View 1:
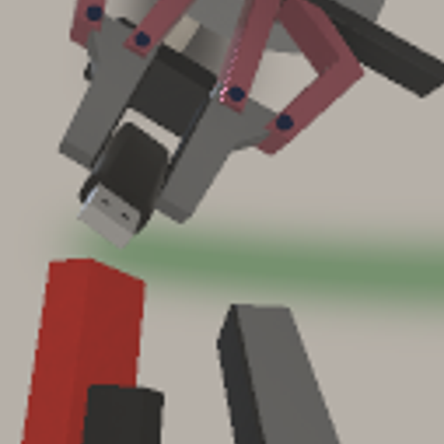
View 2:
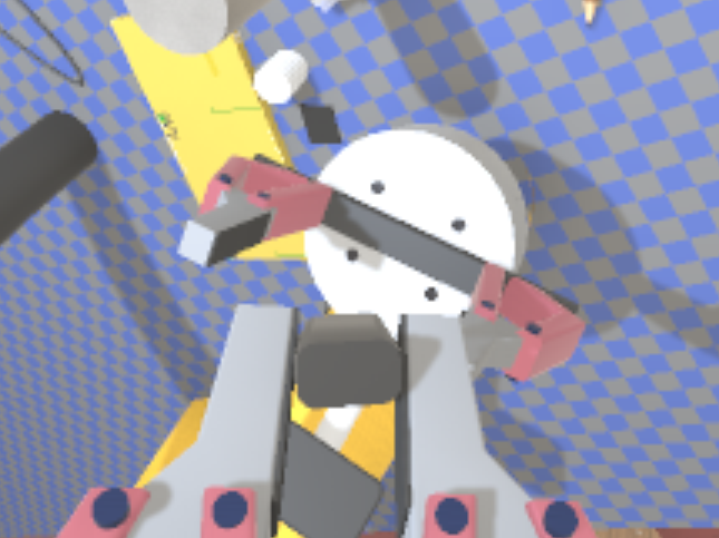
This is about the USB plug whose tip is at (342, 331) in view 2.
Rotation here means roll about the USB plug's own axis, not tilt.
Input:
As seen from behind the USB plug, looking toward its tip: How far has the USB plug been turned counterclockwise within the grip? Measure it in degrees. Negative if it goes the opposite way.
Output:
+6

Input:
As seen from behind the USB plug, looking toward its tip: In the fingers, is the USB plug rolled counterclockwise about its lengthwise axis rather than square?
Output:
yes

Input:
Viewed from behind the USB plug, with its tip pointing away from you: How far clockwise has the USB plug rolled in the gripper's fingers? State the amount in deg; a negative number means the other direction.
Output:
-6
